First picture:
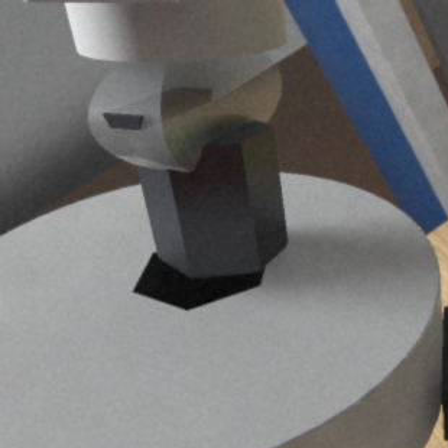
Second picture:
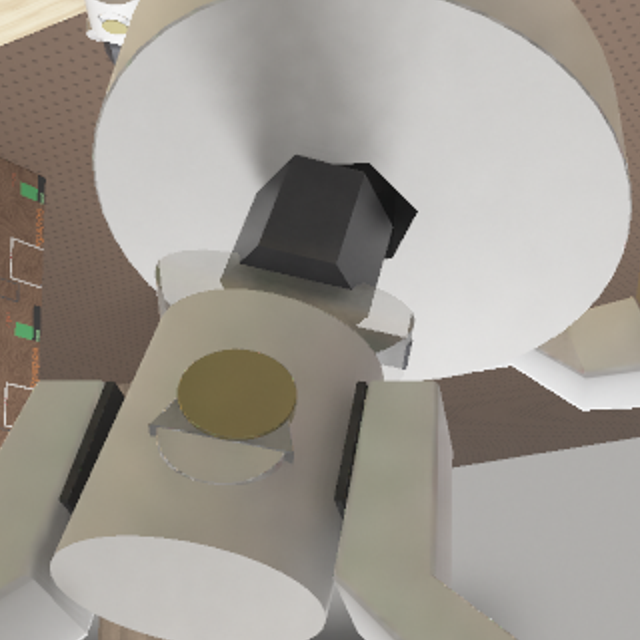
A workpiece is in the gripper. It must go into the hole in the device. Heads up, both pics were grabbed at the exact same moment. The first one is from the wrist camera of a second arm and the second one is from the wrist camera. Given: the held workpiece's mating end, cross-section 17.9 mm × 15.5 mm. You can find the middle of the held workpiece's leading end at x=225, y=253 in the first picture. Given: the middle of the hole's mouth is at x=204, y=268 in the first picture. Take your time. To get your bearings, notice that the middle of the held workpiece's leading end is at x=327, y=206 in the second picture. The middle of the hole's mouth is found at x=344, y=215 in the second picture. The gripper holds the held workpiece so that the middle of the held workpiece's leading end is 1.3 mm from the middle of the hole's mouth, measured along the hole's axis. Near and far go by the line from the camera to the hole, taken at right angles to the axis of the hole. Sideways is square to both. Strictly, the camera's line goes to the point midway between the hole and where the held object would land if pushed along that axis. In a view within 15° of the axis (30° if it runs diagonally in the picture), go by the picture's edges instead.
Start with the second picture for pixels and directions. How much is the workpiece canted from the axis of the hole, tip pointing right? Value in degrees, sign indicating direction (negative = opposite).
+8.4
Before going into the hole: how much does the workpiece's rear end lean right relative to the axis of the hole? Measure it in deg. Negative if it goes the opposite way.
-8.4
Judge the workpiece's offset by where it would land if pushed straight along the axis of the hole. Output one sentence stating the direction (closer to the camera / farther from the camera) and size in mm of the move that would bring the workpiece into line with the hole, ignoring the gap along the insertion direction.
Move it 2.4 mm farther from the camera.
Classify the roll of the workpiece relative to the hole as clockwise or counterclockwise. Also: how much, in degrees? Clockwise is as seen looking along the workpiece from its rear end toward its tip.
clockwise, 16.2 degrees
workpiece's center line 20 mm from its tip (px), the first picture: x=199, y=110
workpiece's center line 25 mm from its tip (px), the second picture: x=279, y=343
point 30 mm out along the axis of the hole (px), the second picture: x=328, y=386
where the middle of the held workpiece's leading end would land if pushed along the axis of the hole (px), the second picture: x=327, y=199
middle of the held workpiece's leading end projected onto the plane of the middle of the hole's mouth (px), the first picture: x=227, y=261
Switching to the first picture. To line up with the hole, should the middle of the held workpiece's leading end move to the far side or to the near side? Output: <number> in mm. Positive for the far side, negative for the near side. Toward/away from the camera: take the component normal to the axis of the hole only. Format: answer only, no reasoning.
-0.5
